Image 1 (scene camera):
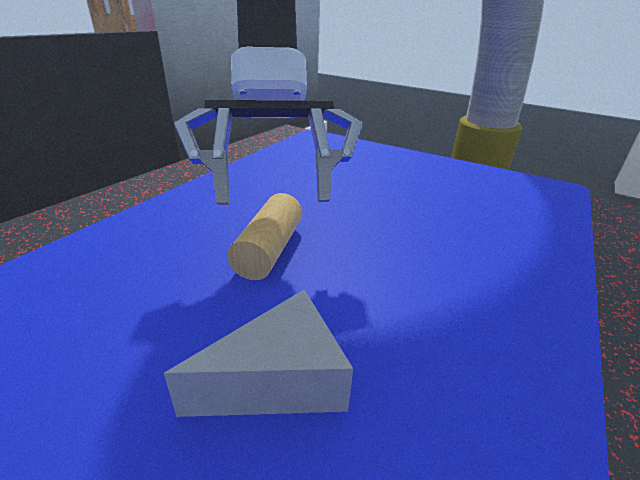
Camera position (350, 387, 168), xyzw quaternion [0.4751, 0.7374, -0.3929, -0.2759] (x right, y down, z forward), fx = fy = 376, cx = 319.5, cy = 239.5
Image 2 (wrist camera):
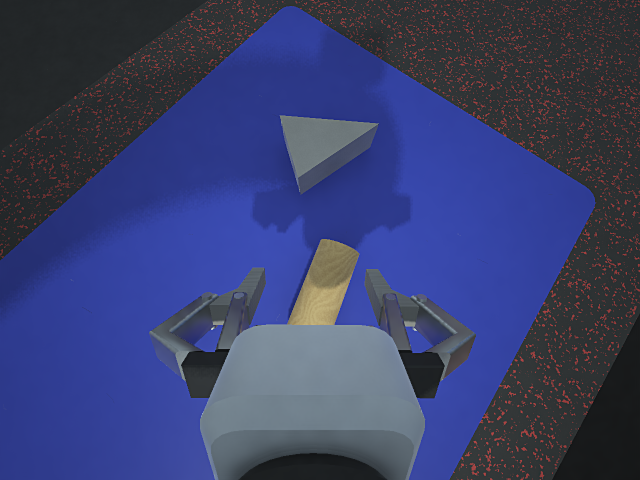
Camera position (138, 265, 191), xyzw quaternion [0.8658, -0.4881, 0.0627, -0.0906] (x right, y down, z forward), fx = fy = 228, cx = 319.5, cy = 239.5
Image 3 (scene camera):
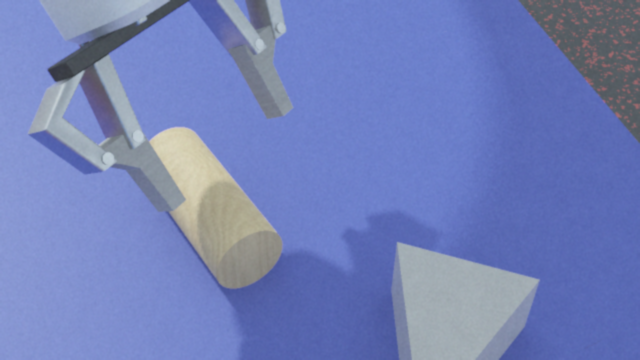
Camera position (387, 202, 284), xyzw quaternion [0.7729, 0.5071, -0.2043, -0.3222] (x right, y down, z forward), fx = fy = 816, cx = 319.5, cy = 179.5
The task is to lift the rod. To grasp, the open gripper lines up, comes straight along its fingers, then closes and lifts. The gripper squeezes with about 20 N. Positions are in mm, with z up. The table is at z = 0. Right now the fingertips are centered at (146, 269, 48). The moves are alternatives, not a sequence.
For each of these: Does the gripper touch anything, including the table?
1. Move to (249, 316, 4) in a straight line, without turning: Yes
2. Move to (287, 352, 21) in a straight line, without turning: Yes
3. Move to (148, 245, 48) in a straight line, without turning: No
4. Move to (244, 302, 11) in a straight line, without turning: Yes
